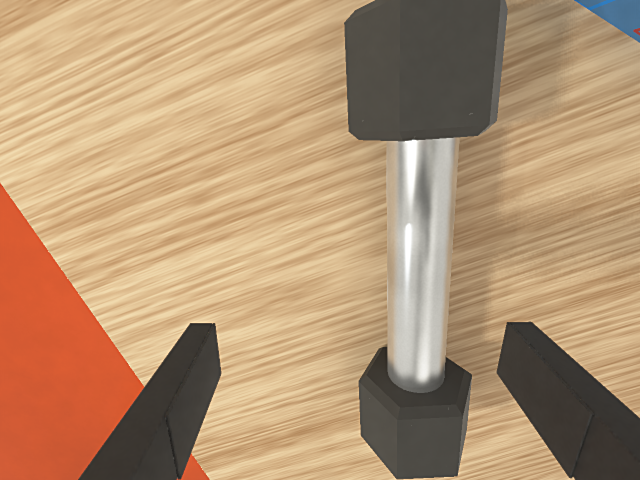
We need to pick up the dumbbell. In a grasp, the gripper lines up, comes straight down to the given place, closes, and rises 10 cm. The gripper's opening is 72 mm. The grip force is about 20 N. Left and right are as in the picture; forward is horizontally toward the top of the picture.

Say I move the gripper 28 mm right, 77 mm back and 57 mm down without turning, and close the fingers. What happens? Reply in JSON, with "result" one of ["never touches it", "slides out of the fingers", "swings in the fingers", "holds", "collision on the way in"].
{"result": "swings in the fingers"}

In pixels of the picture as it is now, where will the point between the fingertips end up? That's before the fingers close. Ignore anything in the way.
(398, 407)

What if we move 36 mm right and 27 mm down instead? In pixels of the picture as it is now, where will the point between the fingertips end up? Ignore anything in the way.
(461, 296)
